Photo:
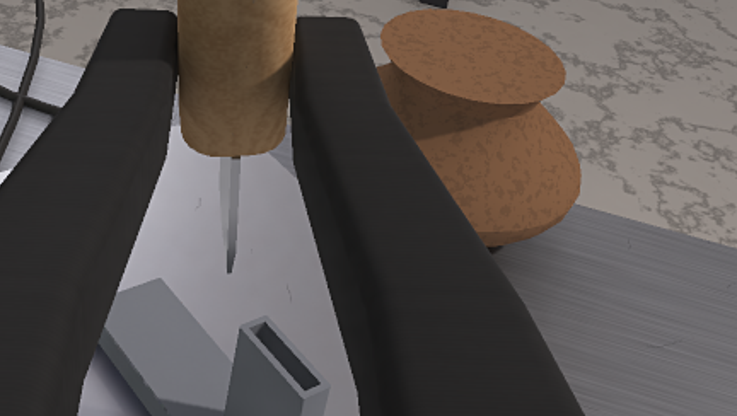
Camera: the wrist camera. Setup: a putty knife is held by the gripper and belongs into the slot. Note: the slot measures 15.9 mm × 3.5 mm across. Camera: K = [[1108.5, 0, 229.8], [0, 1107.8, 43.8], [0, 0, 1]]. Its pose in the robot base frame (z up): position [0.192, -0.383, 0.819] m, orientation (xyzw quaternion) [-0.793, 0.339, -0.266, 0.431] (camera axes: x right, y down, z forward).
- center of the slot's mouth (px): [284, 355]
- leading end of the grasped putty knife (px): [226, 247]
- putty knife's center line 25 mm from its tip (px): [230, 146]
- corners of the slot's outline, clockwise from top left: [248, 328], [264, 321], [321, 383], [304, 391]
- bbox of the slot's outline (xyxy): [248, 321, 321, 391]
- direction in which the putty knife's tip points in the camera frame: [-0.03, 0.73, 0.69]
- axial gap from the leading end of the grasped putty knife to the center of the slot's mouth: 17 mm
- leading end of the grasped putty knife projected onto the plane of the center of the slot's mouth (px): [213, 326]
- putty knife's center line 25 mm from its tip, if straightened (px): [247, 120]
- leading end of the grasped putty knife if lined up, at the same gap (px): [300, 276]
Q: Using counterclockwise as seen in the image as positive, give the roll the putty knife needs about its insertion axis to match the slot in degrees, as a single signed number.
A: 28
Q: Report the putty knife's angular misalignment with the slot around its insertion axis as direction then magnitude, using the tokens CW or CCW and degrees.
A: CW 28
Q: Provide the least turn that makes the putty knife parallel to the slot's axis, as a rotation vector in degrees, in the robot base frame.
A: [-4, 14, 0]
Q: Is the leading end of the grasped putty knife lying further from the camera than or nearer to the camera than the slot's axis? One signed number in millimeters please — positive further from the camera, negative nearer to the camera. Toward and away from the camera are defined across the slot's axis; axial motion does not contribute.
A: 3
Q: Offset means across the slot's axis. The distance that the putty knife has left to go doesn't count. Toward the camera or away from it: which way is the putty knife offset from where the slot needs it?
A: Away
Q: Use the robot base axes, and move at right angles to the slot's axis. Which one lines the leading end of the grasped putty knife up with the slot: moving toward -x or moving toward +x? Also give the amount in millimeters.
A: 4 mm +x
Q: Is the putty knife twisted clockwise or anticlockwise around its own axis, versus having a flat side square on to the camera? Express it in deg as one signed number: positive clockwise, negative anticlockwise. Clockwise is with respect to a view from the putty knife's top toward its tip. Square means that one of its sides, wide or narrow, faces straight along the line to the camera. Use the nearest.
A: -7
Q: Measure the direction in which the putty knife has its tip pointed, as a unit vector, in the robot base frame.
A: [0.25, 0.08, -0.97]
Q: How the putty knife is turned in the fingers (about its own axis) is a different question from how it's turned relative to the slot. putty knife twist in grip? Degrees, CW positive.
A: -7°
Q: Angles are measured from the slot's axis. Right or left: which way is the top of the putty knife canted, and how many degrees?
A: Left, 4 degrees
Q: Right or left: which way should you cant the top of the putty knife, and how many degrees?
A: Right, 4 degrees
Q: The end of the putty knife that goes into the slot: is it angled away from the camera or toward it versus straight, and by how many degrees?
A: Away from the camera, 15°
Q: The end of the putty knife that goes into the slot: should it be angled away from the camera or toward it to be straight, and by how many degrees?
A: Toward the camera, 15°
